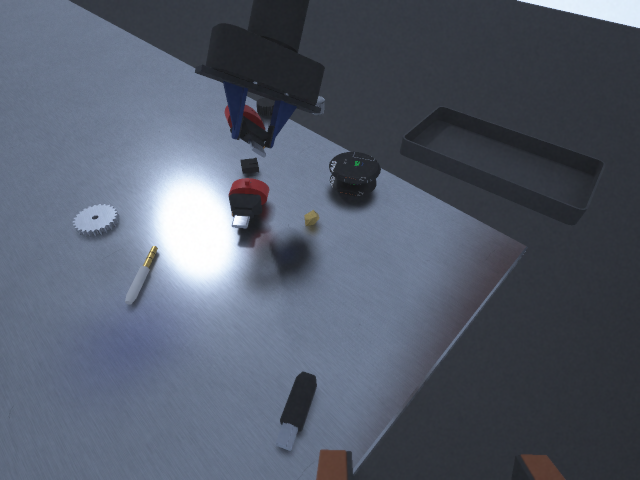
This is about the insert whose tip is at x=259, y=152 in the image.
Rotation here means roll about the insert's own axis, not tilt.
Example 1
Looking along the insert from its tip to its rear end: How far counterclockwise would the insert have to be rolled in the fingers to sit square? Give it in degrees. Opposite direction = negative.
17
